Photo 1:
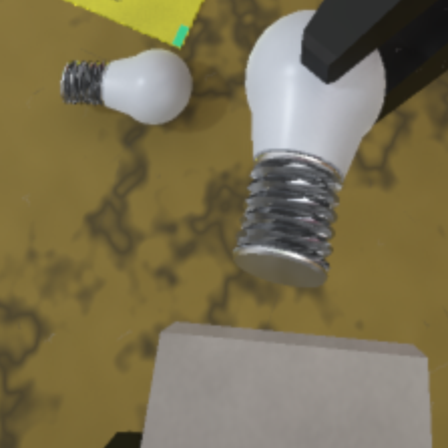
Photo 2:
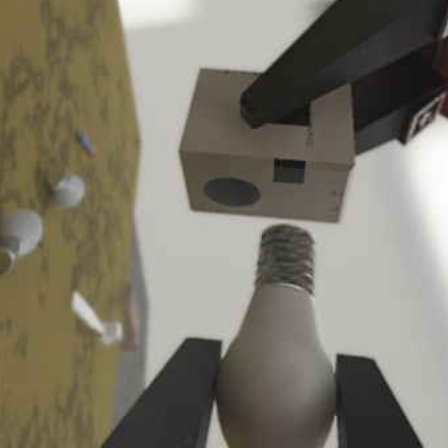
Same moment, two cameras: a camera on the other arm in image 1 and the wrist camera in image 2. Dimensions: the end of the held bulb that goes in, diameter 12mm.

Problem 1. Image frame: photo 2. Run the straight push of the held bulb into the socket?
Not yet. Swing the held bulb's tail end 7° away from the camera, pivoting on its leading end. Shift the held bulb 13 mm left and 1 mm towards the camera. Then push it straight in.
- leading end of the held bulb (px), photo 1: x=279, y=271
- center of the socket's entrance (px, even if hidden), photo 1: x=284, y=371
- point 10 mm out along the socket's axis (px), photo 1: x=290, y=280
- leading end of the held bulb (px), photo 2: x=287, y=238
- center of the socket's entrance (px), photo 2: x=232, y=192
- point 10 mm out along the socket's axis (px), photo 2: x=224, y=240
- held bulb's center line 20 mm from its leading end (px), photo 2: x=278, y=354
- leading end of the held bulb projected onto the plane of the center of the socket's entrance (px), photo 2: x=289, y=200
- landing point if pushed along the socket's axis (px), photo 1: x=272, y=352

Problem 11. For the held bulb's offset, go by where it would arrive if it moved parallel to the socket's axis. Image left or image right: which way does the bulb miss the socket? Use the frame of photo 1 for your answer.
Image left

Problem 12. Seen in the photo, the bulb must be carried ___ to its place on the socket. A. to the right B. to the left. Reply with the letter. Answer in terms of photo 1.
A

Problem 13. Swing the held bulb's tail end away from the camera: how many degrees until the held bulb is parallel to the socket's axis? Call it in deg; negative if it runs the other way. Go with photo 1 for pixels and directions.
-1
